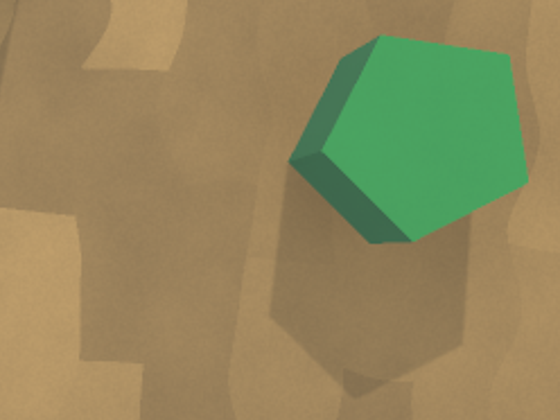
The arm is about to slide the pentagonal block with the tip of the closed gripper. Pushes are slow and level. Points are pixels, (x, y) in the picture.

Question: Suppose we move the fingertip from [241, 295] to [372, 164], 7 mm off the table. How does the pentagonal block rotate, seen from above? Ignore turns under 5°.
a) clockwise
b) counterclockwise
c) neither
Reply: c
